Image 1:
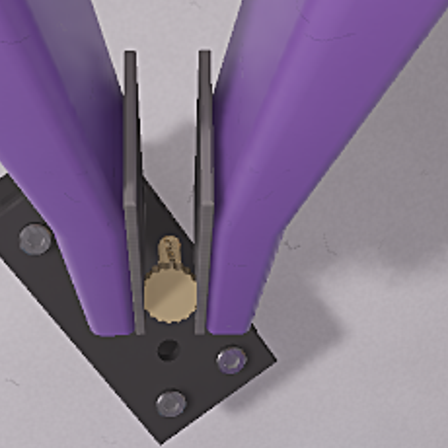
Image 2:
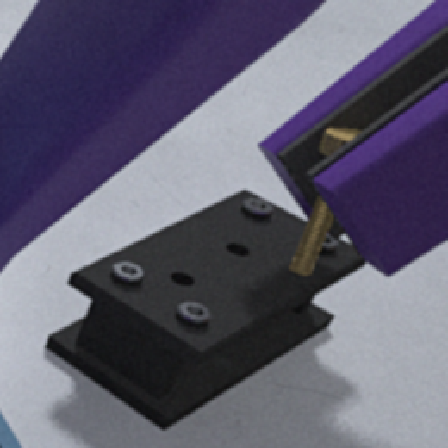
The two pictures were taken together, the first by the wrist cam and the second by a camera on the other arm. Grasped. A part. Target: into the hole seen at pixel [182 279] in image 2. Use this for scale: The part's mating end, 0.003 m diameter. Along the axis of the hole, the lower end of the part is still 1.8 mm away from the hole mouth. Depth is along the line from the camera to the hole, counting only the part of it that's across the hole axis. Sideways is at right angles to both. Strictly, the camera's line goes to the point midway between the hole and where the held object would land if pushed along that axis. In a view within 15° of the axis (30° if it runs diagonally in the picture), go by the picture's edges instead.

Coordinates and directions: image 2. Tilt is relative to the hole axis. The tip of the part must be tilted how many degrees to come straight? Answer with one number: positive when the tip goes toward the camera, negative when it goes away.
-10°
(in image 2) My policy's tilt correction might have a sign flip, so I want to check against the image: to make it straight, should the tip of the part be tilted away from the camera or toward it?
The tip should be tilted away from the camera.
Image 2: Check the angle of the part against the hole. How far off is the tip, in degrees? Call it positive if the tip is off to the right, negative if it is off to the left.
+5°
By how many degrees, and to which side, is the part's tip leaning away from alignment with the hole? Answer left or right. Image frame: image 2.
5 degrees, right
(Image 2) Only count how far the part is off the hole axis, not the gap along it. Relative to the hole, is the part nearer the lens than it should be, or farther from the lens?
Farther
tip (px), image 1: (169, 245)
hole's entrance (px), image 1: (168, 350)
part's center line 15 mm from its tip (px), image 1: (170, 282)
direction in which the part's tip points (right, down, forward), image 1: [-0.01, -0.44, 0.90]
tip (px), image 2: (299, 271)
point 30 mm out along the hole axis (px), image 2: (270, 83)
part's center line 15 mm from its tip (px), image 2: (340, 170)
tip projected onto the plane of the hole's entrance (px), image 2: (294, 281)
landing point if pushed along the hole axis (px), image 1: (167, 241)
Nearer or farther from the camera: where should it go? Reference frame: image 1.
farther
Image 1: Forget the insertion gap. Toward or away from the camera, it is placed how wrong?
Too much toward the camera
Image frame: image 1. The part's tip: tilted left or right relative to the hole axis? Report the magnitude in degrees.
right, 10°
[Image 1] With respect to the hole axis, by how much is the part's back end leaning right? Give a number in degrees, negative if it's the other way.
-10
